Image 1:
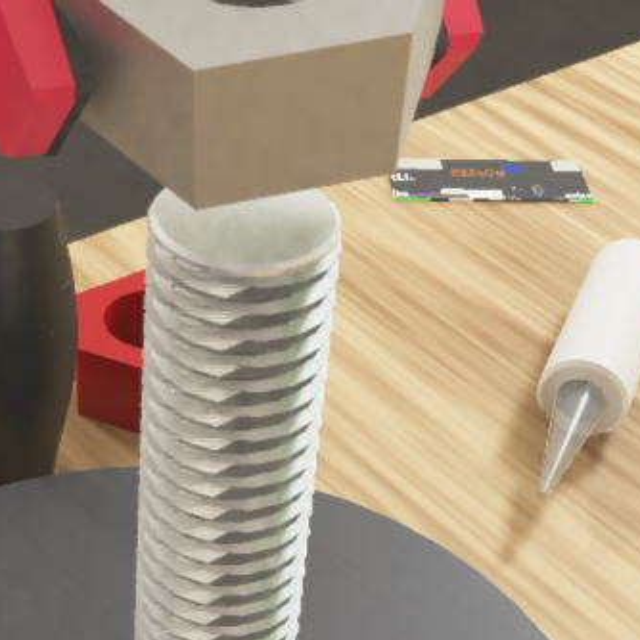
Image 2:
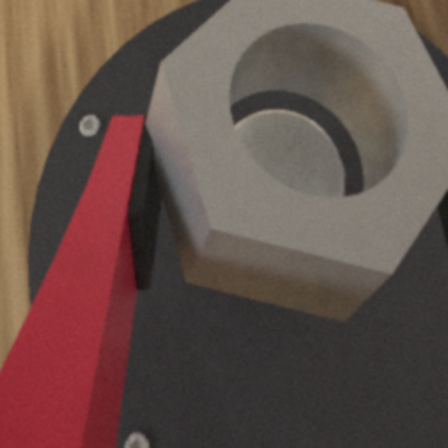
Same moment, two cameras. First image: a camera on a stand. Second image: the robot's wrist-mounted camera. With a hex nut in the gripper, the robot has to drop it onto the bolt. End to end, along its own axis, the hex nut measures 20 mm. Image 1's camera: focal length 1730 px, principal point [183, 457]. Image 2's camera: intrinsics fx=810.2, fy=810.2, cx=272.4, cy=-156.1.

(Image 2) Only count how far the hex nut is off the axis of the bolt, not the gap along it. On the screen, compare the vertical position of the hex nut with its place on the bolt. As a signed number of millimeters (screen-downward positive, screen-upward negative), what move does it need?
-1.2 mm

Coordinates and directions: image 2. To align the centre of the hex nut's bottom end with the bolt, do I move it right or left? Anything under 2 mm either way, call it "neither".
neither

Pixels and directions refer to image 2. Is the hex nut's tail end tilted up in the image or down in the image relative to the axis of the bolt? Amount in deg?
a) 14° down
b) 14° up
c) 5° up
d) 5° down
b

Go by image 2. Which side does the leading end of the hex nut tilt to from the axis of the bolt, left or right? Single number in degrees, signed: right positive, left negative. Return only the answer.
-9
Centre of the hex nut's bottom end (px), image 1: [251, 70]
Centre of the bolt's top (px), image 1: [245, 213]
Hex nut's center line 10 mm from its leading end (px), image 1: [253, 2]
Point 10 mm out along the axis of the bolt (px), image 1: [251, 139]
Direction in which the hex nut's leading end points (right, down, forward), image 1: [0.02, 0.56, 0.83]
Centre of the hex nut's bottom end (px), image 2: [285, 166]
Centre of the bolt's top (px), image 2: [277, 177]
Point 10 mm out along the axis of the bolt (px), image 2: [281, 167]
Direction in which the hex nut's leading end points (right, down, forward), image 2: [-0.22, 0.69, 0.69]
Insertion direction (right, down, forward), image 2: [-0.06, 0.51, 0.86]
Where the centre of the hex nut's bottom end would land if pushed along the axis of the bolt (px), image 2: [277, 184]
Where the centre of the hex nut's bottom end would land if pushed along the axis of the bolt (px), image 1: [242, 208]

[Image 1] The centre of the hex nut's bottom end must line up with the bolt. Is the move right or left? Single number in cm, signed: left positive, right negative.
-0.05

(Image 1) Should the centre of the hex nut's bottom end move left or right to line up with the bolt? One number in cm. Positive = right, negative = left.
0.05
